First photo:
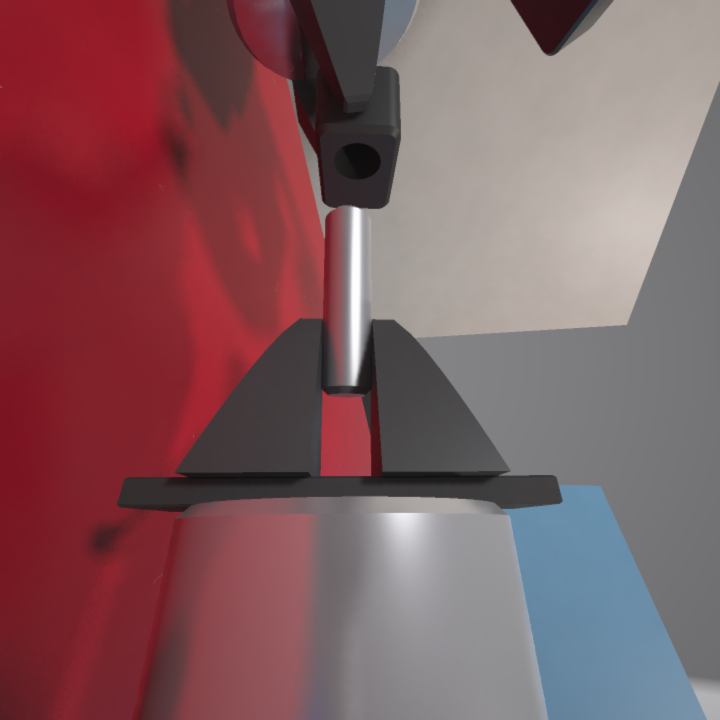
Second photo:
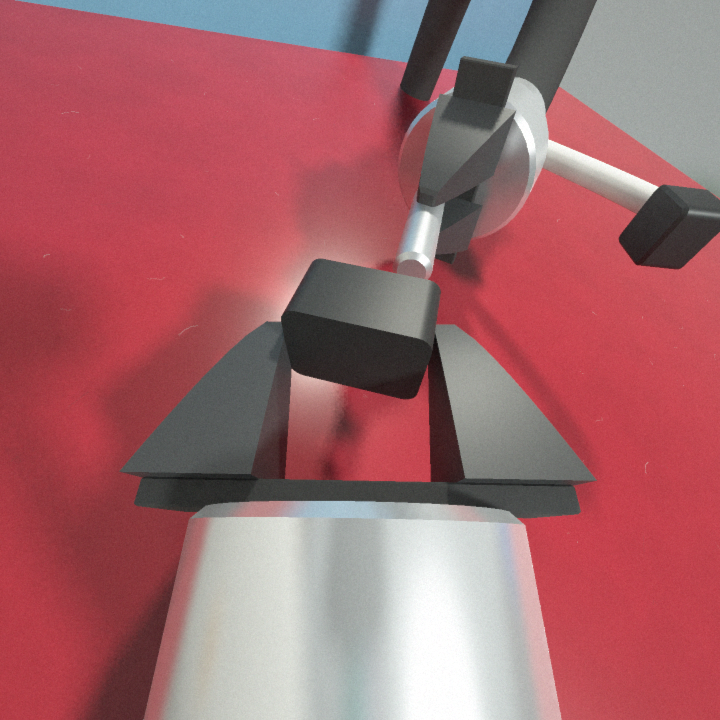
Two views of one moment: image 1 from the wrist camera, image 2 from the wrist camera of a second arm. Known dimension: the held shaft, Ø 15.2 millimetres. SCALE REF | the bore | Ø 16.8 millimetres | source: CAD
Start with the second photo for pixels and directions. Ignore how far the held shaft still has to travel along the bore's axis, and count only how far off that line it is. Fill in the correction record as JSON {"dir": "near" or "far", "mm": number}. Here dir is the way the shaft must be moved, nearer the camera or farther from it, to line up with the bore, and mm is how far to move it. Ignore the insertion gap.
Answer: {"dir": "near", "mm": 3.0}
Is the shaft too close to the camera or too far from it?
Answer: Too far
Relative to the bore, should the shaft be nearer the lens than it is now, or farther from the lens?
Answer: Nearer
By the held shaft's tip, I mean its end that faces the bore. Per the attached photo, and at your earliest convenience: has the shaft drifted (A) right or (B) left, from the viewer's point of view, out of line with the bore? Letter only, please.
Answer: A
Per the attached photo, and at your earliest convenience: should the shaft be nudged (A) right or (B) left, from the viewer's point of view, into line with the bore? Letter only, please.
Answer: B
